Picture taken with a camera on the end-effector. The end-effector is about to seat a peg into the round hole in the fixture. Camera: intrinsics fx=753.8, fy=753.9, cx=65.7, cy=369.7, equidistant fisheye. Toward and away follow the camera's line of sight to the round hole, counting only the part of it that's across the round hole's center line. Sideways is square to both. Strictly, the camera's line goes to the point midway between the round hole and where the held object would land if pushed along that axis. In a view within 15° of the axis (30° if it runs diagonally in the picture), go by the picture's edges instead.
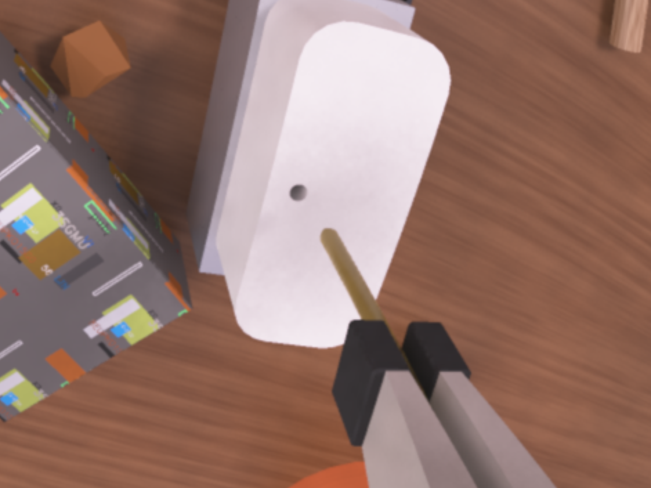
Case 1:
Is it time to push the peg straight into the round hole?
No. Move the peg 1.4 mm left and 1.1 mm to the near side. Then push it straight in.
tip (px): (325, 231)
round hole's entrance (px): (298, 192)
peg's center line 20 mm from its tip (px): (350, 275)
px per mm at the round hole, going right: 3.8
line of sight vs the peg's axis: 32°
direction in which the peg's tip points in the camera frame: [0.02, -0.62, 0.79]
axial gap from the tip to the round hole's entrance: 20.5 mm
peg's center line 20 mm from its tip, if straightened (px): (349, 276)
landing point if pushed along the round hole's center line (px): (305, 193)
